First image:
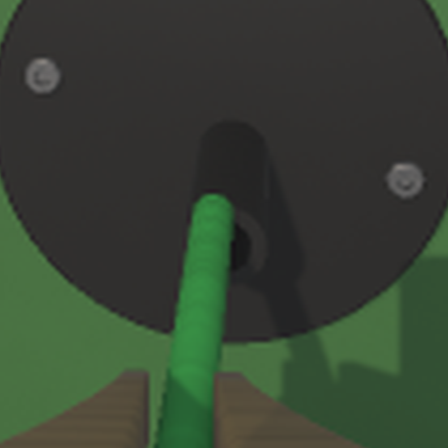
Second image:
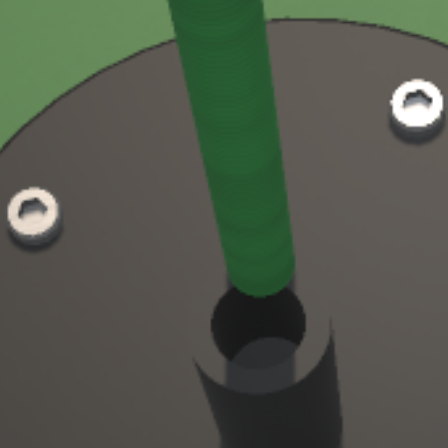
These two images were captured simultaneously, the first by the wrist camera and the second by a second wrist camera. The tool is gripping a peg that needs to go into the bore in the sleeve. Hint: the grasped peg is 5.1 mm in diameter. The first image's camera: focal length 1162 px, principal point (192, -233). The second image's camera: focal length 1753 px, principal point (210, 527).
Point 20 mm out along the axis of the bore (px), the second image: (233, 215)
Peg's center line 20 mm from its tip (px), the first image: (202, 298)
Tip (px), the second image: (260, 264)
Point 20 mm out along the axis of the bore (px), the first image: (215, 340)
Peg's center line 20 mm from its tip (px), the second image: (239, 138)
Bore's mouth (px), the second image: (258, 324)
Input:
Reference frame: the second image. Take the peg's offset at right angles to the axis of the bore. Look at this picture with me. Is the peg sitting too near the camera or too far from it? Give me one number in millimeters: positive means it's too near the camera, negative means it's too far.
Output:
-4 mm
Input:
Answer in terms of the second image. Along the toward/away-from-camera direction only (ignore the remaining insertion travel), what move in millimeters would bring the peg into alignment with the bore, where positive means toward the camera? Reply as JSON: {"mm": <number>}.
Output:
{"mm": 4}
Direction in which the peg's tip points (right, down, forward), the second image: [0.10, 0.26, 0.96]
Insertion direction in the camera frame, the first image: [0.07, -0.11, 0.99]
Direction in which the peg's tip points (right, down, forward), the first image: [0.08, -0.08, 0.99]
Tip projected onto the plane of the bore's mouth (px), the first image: (213, 213)
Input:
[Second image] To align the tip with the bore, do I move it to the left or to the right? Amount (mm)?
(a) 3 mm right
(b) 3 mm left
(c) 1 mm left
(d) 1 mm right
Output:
c
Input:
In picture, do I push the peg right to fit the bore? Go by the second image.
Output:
No
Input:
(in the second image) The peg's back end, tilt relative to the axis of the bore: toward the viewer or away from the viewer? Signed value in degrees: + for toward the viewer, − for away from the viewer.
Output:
-1
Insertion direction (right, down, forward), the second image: [0.10, 0.23, 0.97]
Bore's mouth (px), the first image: (224, 246)
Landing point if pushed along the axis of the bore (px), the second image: (261, 265)
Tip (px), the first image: (213, 214)
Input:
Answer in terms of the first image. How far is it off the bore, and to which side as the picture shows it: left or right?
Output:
2 mm to the left
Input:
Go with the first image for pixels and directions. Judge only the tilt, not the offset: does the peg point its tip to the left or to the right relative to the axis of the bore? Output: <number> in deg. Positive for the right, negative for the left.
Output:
0
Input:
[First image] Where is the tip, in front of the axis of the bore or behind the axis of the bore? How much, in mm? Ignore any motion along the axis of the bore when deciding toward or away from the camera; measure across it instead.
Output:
4 mm in front
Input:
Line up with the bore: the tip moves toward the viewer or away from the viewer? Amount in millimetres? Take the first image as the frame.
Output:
4 mm away
